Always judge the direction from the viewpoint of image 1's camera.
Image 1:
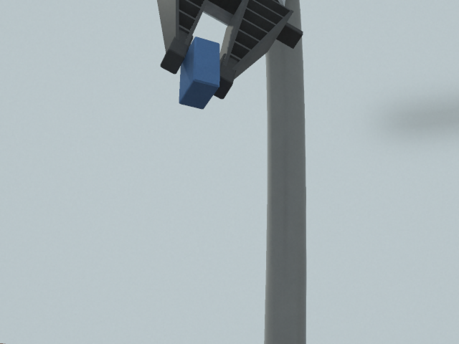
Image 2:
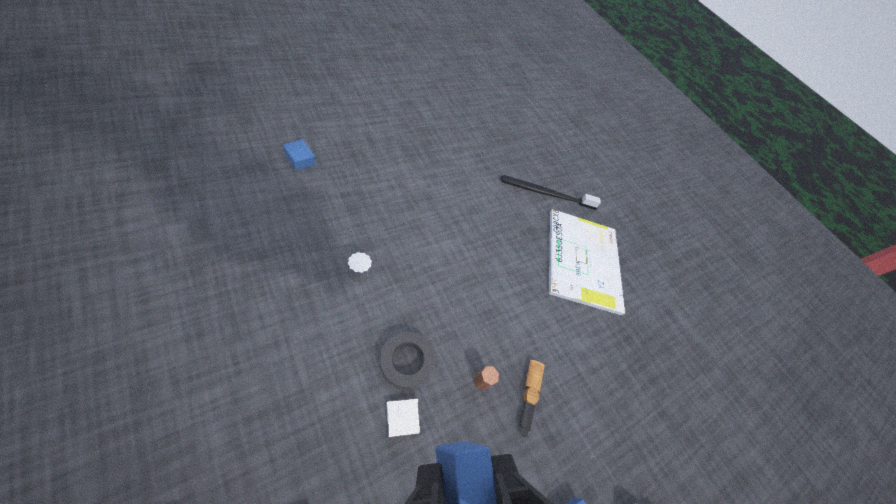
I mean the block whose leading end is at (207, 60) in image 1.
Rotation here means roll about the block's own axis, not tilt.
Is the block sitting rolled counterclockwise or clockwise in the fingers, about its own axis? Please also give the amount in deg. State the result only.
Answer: Counterclockwise, 17°

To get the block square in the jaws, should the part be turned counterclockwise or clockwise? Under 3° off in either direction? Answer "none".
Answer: Clockwise
